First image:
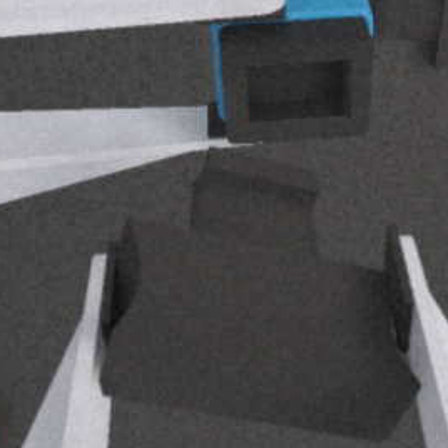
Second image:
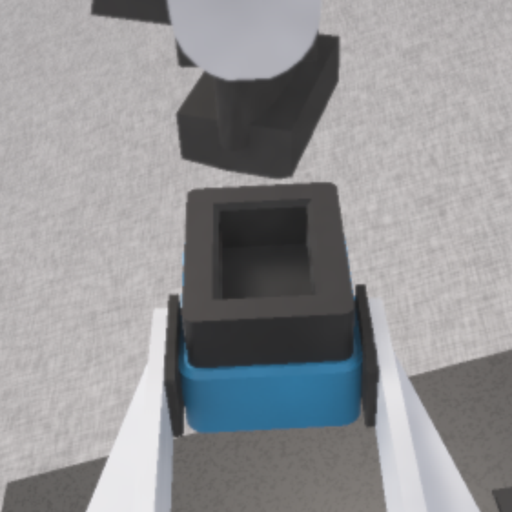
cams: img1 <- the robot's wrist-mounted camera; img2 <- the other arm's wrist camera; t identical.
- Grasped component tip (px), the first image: (253, 169)
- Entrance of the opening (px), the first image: (297, 94)
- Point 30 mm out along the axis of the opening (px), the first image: (312, 177)
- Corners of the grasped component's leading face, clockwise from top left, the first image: (233, 150), (283, 162), (272, 187), (223, 176)
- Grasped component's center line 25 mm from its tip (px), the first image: (255, 253)
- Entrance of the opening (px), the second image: (264, 246)
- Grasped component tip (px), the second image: (265, 151)
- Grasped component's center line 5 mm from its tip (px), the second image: (263, 119)
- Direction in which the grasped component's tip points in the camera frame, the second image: [0.03, 0.70, 0.71]
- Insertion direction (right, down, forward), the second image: [0.04, 0.73, 0.68]
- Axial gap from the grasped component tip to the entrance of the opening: 2.51 cm
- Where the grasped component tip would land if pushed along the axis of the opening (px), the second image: (271, 294)
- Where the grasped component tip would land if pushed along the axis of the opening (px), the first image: (246, 100)
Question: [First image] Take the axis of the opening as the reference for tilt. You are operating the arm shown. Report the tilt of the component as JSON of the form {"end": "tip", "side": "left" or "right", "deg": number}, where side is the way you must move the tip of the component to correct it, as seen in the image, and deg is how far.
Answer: {"end": "tip", "side": "left", "deg": 2}
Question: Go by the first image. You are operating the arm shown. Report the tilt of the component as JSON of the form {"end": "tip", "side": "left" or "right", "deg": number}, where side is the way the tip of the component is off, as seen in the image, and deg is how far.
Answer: {"end": "tip", "side": "right", "deg": 2}
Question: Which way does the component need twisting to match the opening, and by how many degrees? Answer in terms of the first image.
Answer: Counterclockwise, 20°
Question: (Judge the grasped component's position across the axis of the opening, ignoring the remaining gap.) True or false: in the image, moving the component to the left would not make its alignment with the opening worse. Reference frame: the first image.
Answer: False
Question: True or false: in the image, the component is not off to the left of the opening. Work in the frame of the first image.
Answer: False
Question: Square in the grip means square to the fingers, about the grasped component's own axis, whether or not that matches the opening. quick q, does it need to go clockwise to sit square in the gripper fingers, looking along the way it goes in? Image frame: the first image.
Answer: no
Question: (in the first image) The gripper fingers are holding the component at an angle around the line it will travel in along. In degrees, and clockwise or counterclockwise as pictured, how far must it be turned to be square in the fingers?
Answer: 20 degrees, counterclockwise
